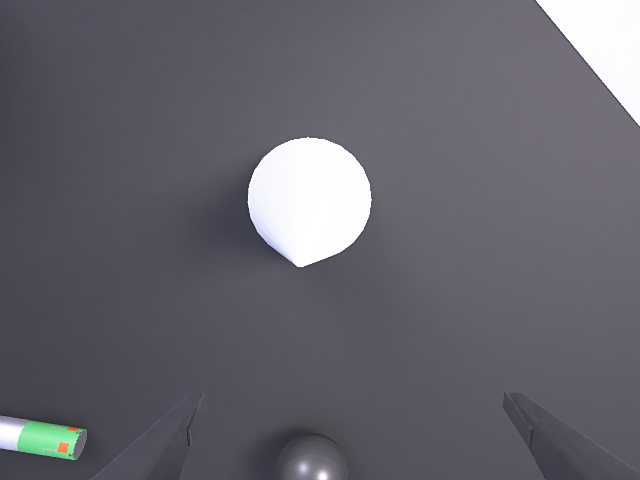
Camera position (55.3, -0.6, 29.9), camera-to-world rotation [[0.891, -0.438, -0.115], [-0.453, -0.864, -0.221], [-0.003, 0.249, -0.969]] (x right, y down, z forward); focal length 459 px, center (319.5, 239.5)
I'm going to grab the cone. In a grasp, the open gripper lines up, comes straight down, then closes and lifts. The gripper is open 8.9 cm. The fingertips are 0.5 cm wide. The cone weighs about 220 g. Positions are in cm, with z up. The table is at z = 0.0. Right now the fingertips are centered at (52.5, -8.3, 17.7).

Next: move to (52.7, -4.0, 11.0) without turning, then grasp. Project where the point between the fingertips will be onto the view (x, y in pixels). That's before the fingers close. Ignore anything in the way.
(303, 225)

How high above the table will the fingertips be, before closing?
11.0 cm

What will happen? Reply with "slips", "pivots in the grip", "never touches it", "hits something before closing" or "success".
slips

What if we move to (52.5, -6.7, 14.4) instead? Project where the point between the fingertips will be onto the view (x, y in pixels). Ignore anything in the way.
(330, 313)

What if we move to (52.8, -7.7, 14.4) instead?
(348, 331)

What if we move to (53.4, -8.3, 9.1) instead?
(358, 286)
